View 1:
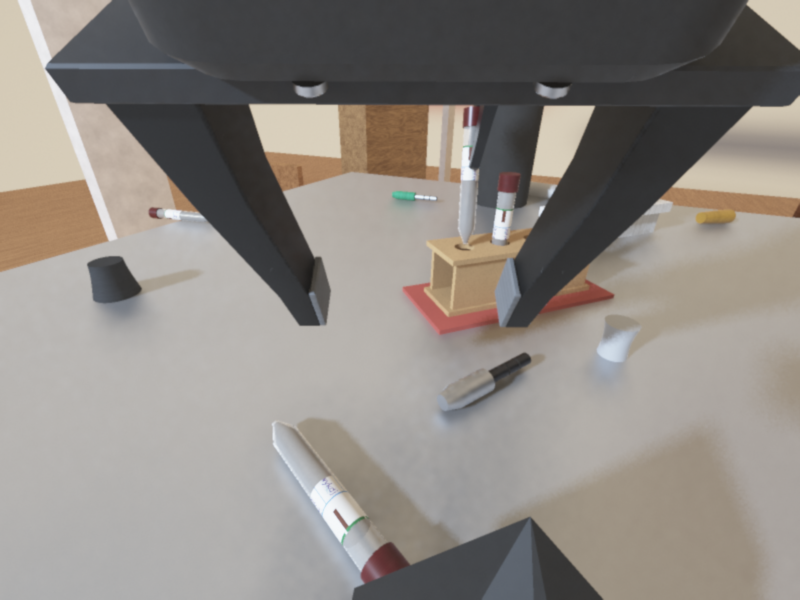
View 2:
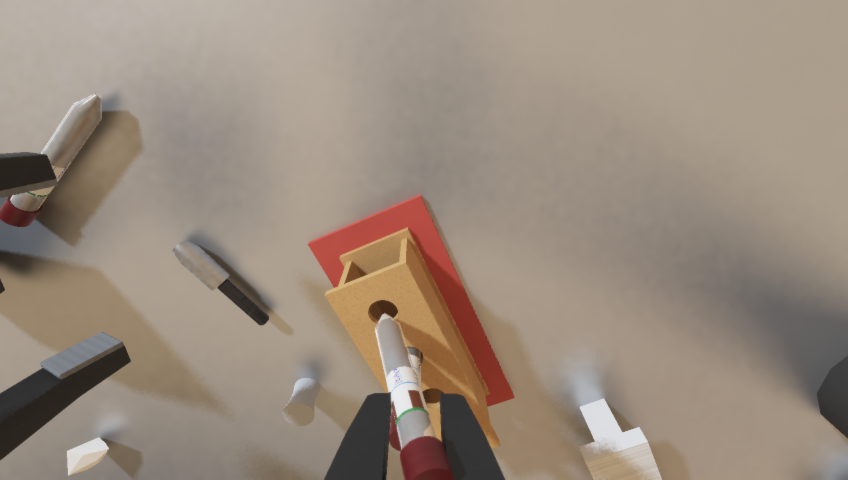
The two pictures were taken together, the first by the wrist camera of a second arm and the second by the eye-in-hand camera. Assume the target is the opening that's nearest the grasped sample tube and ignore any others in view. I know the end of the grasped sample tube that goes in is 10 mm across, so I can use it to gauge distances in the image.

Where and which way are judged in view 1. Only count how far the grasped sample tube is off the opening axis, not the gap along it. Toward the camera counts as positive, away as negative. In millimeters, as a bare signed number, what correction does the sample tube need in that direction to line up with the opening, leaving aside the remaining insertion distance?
0.8
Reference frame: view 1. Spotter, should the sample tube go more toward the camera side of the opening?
Yes
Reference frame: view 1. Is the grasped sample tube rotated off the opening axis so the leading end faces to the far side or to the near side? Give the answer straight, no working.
Near side
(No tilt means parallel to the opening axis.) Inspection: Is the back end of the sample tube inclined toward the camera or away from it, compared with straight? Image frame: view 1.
The back end is inclined 13° away from the camera.
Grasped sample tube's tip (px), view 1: (465, 244)
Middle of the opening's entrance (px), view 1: (464, 246)
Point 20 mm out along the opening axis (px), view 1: (467, 215)
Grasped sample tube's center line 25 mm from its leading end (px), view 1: (468, 202)
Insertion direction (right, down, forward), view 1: [-0.01, 0.88, 0.48]
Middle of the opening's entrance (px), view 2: (383, 312)
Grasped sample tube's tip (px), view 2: (384, 316)
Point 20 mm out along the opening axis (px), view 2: (378, 343)
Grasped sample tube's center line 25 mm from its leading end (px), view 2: (395, 354)
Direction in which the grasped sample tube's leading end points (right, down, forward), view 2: [-0.23, -0.39, 0.89]
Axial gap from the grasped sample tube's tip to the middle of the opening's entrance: 1.7 mm
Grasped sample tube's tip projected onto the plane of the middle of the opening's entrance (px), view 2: (384, 313)
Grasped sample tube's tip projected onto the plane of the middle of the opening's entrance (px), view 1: (465, 246)
